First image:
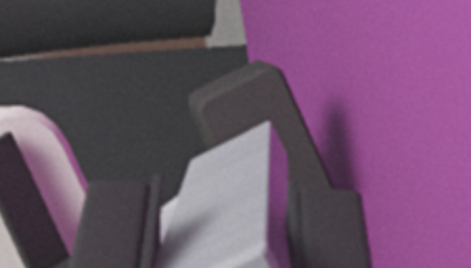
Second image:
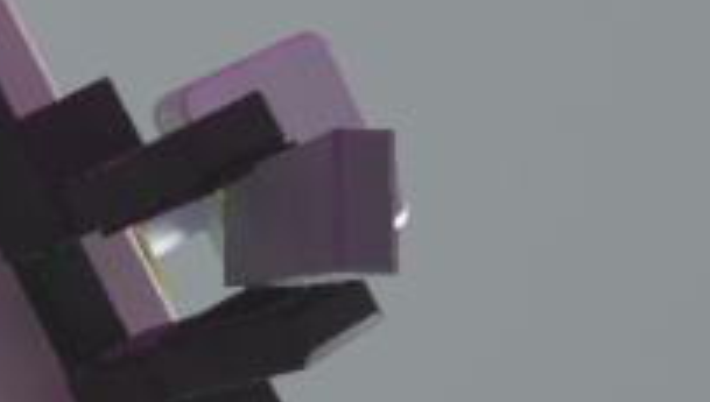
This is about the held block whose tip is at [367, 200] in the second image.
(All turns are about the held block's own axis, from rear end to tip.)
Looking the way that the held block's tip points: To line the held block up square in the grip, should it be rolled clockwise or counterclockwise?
Clockwise
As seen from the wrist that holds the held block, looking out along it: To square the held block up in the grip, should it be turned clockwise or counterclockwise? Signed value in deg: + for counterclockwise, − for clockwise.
-29
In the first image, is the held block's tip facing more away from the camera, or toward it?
Away
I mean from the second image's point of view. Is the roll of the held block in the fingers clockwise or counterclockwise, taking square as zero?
Clockwise
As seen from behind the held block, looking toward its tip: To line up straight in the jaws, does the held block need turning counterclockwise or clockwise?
Clockwise
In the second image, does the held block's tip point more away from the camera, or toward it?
Toward
